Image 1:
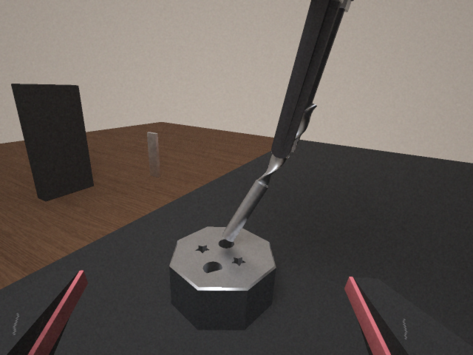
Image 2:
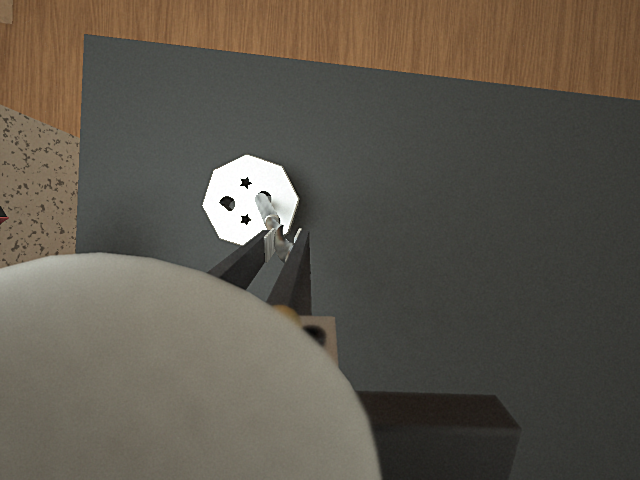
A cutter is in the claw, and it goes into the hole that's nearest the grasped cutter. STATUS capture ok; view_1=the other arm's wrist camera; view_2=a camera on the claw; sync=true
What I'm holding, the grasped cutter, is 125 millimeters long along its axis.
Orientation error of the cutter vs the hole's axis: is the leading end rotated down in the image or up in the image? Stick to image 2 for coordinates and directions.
up
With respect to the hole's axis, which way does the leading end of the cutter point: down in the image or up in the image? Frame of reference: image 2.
up
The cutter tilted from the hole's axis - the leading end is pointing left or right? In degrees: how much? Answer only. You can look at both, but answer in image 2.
left, 16°
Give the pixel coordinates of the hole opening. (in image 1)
[226, 243]
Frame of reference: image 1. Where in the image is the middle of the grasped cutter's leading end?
[227, 238]
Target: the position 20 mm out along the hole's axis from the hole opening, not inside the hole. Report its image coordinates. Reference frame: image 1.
[227, 222]
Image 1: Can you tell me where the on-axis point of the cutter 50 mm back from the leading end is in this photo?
[258, 189]
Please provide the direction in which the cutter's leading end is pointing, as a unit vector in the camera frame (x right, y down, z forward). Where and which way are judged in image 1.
[-0.51, 0.83, 0.21]
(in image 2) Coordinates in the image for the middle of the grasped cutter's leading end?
[260, 199]
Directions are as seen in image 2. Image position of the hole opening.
[263, 198]
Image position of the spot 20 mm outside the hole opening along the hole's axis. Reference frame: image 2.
[260, 195]
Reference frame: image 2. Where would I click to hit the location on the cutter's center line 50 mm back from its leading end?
[271, 219]
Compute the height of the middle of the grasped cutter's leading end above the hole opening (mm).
6.6 mm
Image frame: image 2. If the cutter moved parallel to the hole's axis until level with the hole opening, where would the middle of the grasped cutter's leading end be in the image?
[262, 200]
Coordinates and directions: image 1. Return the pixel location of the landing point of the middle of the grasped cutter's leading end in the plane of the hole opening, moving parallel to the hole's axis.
[226, 245]
